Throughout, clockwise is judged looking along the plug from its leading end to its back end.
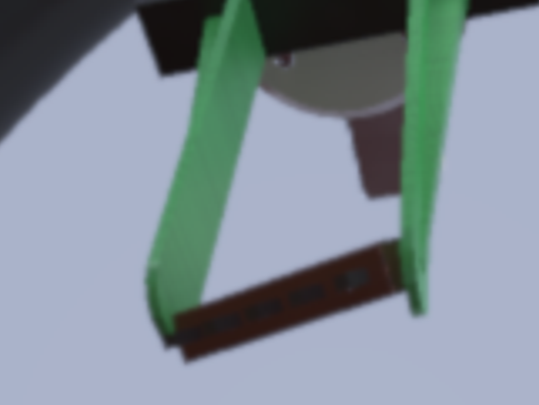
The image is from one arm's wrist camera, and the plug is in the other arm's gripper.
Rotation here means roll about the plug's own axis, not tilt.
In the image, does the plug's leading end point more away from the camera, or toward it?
toward
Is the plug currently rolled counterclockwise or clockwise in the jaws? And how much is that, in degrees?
counterclockwise, 11°
